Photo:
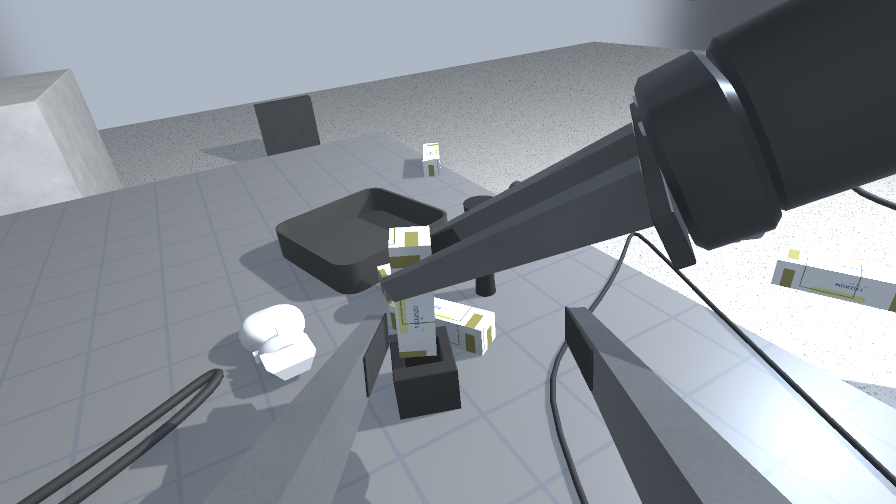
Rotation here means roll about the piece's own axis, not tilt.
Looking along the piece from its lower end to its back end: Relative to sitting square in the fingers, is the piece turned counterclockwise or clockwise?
clockwise
